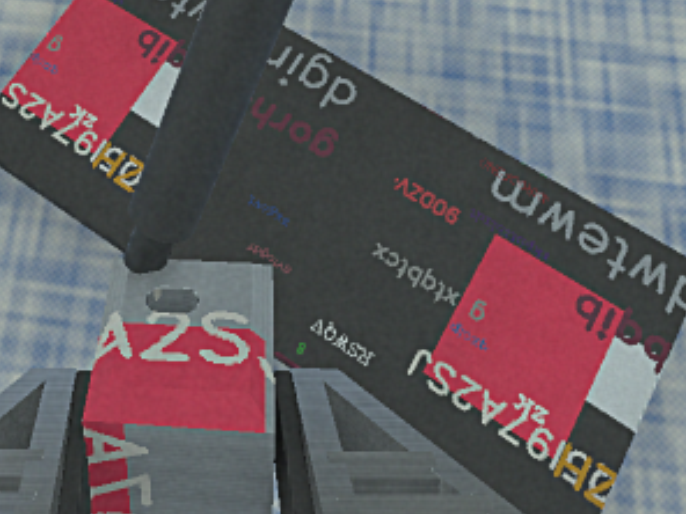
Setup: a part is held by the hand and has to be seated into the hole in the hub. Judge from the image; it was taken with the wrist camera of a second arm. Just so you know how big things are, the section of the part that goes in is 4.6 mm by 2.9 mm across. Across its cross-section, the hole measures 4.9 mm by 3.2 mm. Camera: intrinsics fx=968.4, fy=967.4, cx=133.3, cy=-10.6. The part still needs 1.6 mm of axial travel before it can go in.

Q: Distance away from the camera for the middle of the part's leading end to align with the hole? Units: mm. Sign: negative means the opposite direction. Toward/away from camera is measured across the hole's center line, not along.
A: -3.7
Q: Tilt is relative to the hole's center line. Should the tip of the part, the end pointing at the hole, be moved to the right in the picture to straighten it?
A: Yes
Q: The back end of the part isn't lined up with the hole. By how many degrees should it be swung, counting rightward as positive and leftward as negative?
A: -17°
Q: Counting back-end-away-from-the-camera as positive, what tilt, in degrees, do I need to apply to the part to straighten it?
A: 8 degrees
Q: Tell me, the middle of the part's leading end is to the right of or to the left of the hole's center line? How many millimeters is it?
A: 2.4 mm left
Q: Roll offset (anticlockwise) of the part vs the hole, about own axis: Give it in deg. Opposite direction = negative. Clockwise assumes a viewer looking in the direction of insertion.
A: +31
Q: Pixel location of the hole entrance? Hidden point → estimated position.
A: [171, 299]
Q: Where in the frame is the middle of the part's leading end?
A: [144, 260]
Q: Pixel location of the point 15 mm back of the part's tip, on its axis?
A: [188, 152]
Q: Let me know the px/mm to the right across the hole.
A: 10.6
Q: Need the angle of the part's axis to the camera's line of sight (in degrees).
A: 42
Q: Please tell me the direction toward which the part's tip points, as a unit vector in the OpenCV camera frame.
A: [-0.25, 0.80, 0.55]
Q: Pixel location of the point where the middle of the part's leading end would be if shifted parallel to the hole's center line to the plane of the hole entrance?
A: [145, 273]
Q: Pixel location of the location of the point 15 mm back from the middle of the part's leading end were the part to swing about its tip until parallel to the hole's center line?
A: [137, 133]
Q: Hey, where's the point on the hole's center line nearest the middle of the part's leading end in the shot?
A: [171, 287]
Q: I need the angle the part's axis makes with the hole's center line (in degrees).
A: 19
